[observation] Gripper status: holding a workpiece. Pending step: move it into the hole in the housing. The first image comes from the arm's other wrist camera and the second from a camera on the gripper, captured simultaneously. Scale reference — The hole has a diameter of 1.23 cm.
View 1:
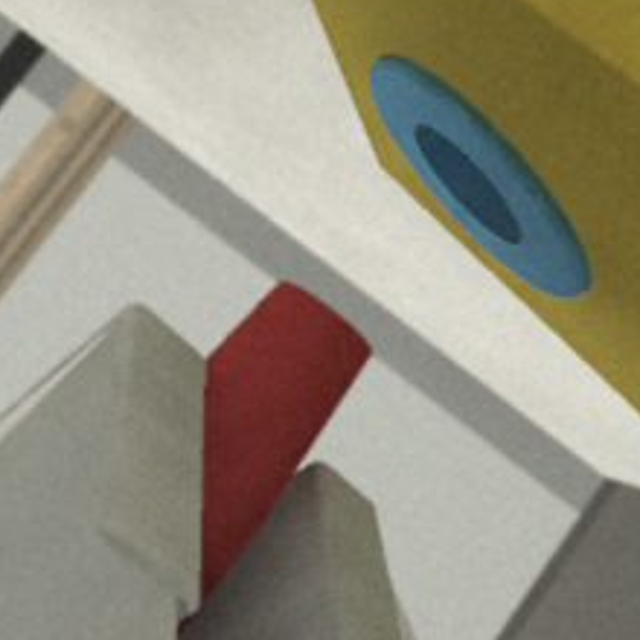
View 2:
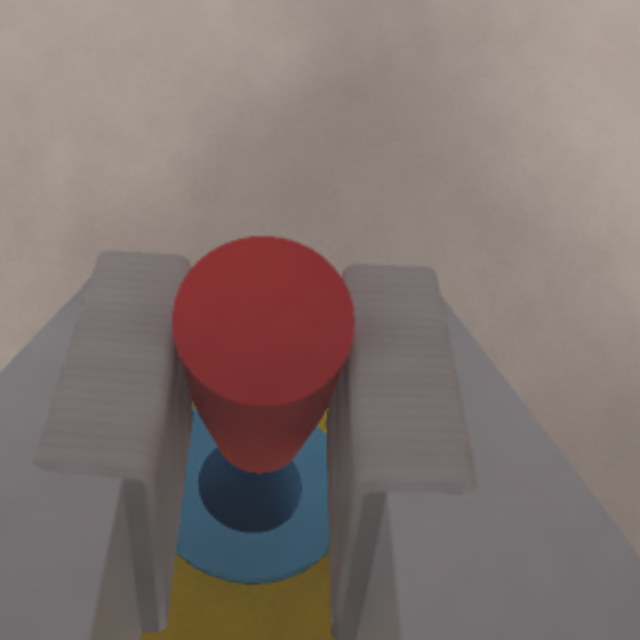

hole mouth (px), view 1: (466, 184)
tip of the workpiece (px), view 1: (325, 317)
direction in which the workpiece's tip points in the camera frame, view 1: [0.63, -0.77, 0.13]
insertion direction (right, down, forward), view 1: [0.76, -0.64, -0.04]
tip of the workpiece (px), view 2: (259, 428)
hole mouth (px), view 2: (250, 484)
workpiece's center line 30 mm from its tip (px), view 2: (263, 328)
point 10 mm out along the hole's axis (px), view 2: (261, 449)
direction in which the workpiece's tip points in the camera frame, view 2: [-0.04, 0.50, 0.86]
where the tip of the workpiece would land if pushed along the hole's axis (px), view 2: (242, 485)
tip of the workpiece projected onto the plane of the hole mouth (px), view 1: (473, 194)
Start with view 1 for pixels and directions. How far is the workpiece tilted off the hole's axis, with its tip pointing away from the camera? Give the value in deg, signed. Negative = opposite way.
9
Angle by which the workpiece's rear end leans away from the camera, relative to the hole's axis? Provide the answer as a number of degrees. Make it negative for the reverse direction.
-9
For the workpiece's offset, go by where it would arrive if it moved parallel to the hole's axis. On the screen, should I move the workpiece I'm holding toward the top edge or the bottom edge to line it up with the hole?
top
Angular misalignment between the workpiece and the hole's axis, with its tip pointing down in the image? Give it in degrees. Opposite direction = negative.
-11
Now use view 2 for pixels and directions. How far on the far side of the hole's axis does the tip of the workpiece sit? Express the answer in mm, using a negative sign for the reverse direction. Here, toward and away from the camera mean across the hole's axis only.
-0.3
